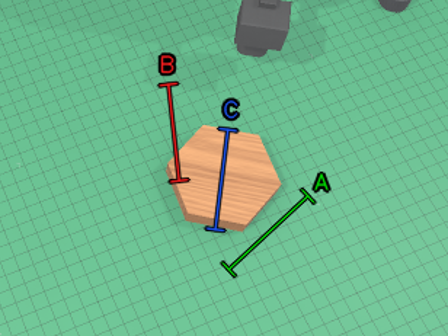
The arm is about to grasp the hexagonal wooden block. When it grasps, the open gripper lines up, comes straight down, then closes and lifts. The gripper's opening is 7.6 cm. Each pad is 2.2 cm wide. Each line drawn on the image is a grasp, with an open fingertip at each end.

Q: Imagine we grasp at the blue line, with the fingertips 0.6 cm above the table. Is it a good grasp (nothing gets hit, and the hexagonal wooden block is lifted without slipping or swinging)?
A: Yes.
